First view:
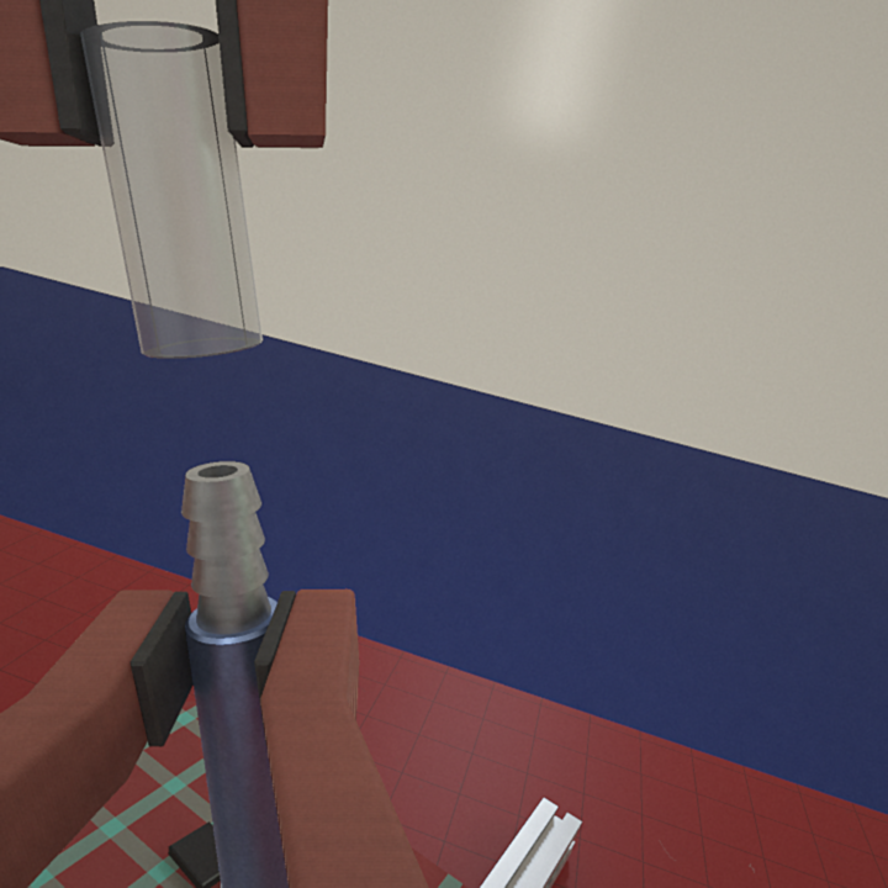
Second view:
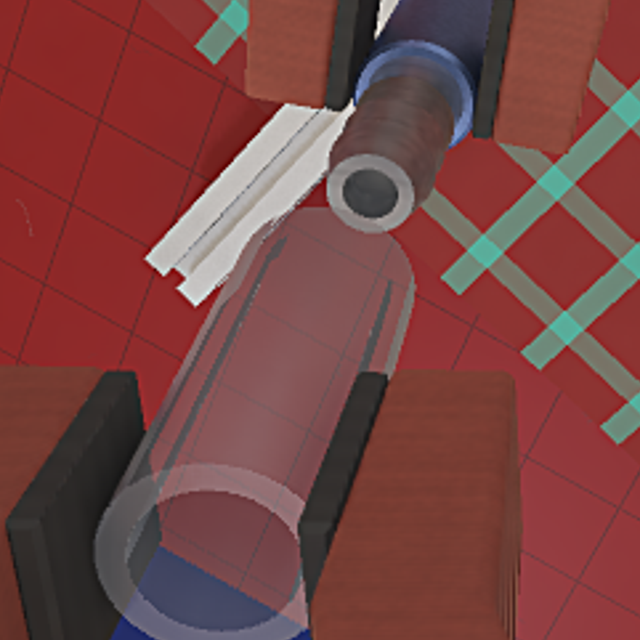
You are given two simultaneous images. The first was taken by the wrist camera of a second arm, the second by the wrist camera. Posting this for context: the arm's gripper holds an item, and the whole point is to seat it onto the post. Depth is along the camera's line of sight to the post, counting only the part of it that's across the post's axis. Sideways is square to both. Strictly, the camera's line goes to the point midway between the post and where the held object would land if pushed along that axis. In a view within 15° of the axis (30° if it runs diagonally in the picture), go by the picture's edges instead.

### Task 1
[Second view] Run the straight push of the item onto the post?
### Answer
Yes. It's lined up and straight, so guide it straight on.
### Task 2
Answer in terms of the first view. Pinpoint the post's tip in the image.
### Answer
(217, 471)
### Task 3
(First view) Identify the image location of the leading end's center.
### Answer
(203, 347)
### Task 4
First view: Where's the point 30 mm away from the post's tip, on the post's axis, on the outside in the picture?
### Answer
(194, 271)
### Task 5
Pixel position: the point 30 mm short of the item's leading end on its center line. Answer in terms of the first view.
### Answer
(167, 121)
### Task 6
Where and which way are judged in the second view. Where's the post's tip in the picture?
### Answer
(370, 193)
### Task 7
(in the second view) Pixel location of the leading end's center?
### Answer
(326, 284)
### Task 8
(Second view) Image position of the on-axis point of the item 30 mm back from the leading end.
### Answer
(249, 477)
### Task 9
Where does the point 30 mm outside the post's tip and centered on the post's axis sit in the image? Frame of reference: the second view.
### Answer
(297, 346)
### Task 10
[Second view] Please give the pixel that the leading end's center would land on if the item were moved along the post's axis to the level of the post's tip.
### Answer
(370, 192)
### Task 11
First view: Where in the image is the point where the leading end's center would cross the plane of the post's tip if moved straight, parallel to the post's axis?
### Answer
(217, 471)
